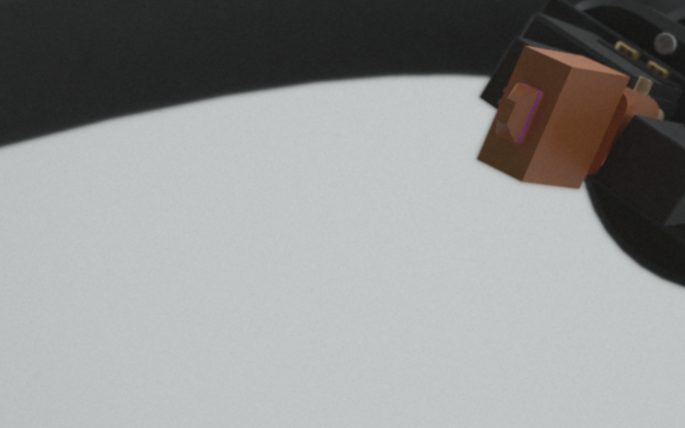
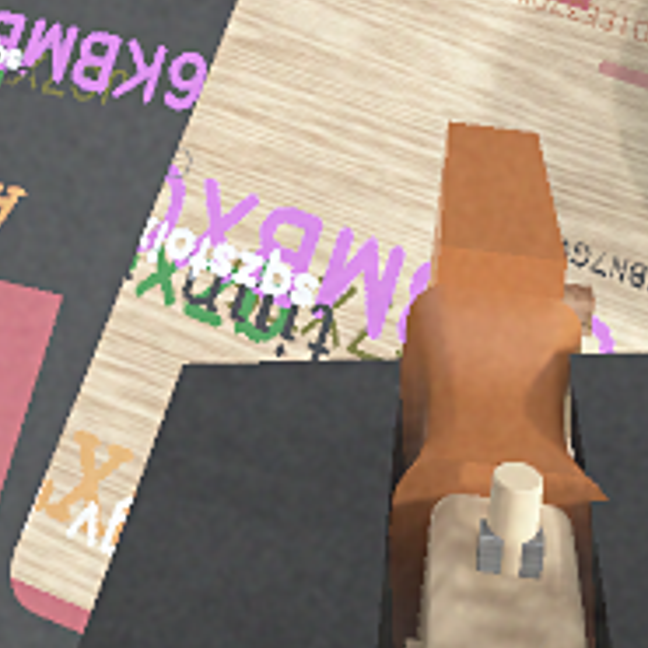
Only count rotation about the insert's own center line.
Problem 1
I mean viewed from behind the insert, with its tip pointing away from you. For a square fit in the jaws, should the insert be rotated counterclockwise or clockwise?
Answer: Counterclockwise

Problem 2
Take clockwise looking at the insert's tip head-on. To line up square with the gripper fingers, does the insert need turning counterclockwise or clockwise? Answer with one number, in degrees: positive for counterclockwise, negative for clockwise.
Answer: -9

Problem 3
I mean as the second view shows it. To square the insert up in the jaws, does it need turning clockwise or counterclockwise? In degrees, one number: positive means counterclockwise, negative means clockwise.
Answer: 9

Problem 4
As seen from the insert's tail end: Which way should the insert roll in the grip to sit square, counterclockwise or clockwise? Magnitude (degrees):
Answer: Counterclockwise, 9°
